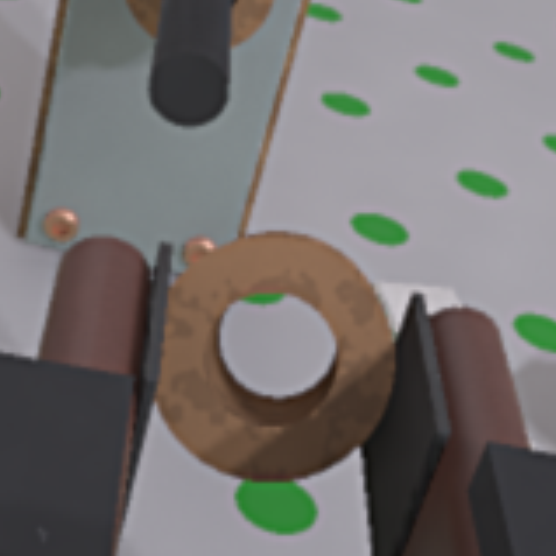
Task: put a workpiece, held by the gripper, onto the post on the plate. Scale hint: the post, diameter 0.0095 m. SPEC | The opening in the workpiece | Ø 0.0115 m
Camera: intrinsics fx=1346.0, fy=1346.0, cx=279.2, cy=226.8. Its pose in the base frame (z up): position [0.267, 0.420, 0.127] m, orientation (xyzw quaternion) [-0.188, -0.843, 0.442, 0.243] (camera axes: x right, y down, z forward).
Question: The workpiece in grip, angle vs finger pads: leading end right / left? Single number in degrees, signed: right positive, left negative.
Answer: 9
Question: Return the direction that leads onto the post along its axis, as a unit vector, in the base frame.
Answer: [-0.54, -0.84, 0.00]
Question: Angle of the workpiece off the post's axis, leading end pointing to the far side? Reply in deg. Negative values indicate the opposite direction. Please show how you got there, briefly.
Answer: Leading end at (278, 338)
10 mm back along its center line: (274, 349)
If it were straight, that would be at (279, 401)
The difference has a component of 42.8 px to the near side
At about 8.76 px/mm, that's 42.8 / 8.76 = 4.9 mm
Its tail end leans asin(4.9 / 10) = 29° that way, so its leading end points to the far side
Final answer: 29
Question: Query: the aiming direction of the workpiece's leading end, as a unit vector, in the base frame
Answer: [-0.61, -0.64, -0.47]
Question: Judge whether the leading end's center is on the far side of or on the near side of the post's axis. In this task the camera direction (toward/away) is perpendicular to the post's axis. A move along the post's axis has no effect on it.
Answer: Far side
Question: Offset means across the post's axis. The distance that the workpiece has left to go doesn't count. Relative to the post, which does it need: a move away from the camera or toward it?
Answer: toward
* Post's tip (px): (188, 90)
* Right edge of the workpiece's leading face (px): (385, 342)
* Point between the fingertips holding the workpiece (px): (270, 346)
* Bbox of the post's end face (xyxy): [147, 53, 229, 127]
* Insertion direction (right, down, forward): [-0.02, -0.51, 0.86]
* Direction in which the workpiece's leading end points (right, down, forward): [0.04, -0.02, 1.00]
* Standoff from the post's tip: 33.4 mm
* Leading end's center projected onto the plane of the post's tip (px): (274, 176)
